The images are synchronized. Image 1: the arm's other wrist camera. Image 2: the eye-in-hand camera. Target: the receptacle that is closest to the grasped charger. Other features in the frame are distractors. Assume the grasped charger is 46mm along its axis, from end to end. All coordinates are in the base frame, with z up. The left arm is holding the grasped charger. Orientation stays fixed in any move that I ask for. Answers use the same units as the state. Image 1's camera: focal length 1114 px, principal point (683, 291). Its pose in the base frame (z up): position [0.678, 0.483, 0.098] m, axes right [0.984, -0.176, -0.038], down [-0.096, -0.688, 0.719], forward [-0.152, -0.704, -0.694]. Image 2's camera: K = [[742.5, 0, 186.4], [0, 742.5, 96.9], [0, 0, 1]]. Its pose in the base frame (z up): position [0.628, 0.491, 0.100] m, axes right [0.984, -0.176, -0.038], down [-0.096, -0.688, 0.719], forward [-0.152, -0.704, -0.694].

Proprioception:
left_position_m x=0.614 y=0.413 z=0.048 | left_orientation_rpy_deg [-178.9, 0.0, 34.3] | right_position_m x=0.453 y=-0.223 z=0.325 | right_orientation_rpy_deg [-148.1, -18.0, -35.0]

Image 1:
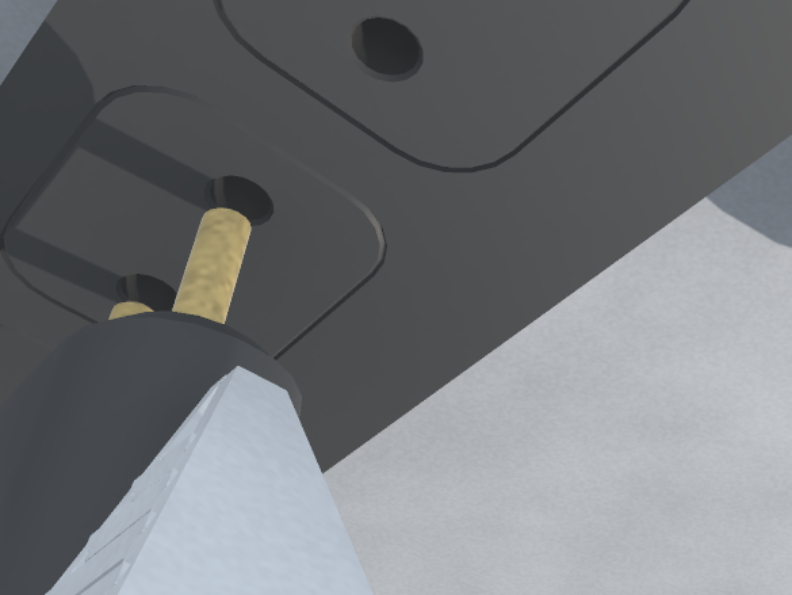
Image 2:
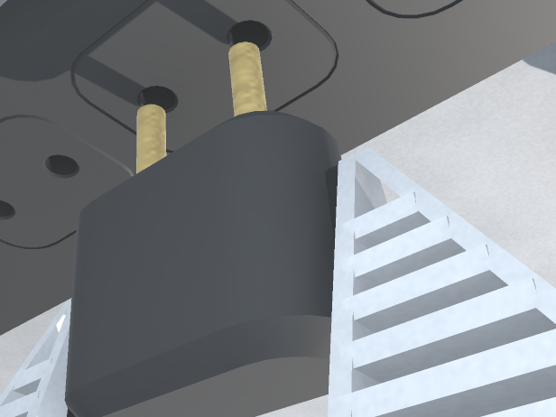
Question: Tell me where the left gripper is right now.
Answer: x=0.614 y=0.413 z=0.048
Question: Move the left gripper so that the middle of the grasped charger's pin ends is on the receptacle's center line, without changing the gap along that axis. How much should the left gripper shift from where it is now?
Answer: x=0.001 y=0.001 z=0.000
